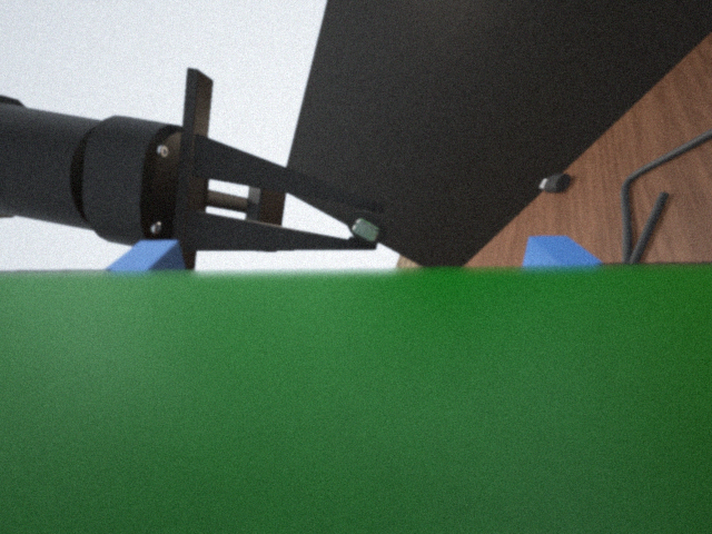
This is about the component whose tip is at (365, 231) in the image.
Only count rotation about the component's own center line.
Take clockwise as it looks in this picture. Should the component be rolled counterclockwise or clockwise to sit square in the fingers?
Counterclockwise
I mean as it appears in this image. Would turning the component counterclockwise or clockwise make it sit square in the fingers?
Counterclockwise
